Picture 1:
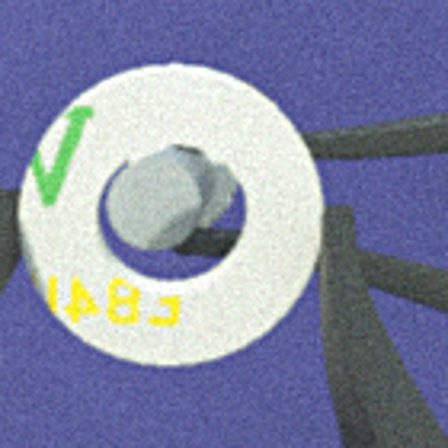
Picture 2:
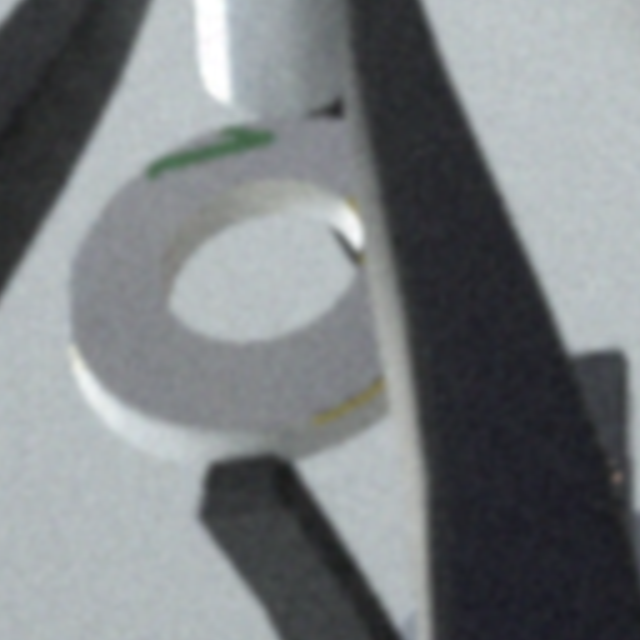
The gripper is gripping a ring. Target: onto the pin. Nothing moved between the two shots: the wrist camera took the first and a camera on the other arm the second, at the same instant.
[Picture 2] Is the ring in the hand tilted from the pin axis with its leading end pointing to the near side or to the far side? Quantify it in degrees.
Far side, 8 degrees
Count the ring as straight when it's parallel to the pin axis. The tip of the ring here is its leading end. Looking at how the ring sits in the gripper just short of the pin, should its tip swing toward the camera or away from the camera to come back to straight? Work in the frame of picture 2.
Its tip should swing 8° toward the camera.
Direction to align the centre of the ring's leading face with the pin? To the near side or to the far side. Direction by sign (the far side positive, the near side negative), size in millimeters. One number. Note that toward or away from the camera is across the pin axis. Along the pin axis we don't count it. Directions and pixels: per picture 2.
+4.9
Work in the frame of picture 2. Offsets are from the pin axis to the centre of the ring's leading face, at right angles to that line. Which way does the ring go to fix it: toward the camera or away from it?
Away from the camera, 4.9 mm.
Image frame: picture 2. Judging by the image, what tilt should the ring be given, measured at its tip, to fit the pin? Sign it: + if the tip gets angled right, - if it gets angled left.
6°
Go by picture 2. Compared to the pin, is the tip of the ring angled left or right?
Left.
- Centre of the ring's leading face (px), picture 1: x=172, y=210
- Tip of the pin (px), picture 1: x=153, y=204
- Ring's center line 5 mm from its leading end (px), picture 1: x=173, y=220
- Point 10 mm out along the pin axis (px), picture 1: x=145, y=211
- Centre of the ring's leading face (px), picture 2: x=260, y=255
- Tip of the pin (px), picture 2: x=281, y=55
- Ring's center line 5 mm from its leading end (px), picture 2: x=268, y=291
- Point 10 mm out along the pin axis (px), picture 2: x=285, y=125
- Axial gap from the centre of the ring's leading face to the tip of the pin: 23.4 mm
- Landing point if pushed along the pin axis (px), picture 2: x=250, y=99
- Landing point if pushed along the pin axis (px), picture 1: x=188, y=192
